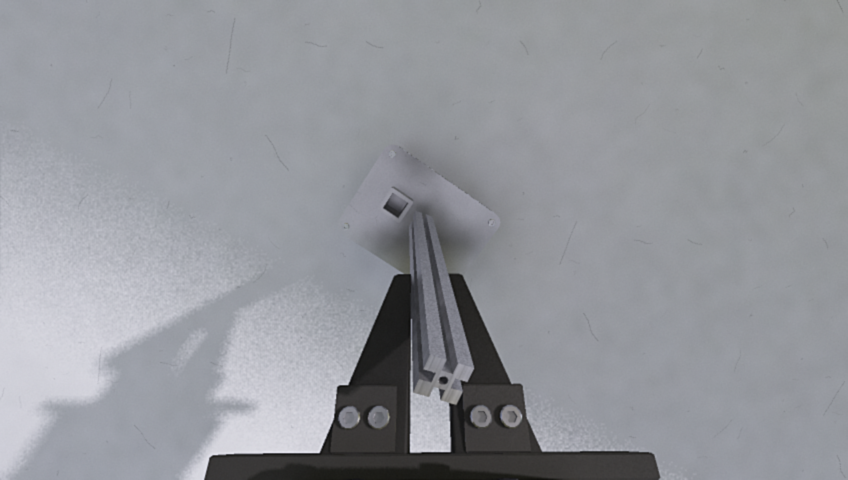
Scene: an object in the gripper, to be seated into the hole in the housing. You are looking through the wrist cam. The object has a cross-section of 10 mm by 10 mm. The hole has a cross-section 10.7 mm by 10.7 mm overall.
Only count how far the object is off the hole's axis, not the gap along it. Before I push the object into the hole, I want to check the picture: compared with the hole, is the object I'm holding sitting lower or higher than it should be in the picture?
lower

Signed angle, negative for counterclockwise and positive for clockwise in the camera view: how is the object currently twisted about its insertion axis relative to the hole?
-13.5°

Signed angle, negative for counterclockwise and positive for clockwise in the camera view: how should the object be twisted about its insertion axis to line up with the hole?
13.5°

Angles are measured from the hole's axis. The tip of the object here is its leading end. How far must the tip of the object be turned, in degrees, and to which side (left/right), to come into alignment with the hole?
2.3 degrees, right

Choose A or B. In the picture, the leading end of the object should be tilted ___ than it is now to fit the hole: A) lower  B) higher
A

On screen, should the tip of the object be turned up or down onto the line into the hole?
down

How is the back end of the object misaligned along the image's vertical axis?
Tilted down

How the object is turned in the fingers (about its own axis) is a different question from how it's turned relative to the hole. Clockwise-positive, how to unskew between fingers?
-21.7°

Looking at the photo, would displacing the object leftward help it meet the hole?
Yes

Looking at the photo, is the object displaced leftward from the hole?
No
